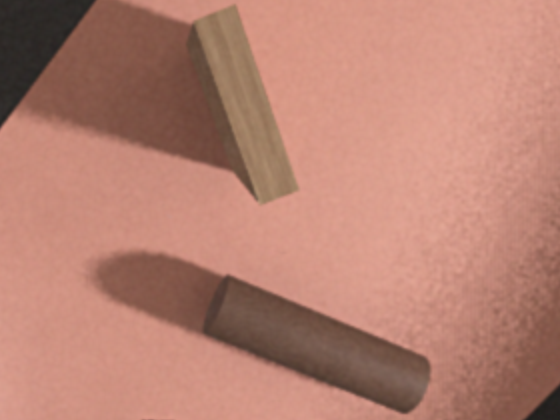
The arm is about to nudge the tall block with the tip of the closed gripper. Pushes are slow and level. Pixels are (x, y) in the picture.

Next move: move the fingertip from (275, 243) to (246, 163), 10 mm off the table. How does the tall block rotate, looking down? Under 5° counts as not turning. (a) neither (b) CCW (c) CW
a

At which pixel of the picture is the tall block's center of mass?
(233, 105)

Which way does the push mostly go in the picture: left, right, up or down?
up
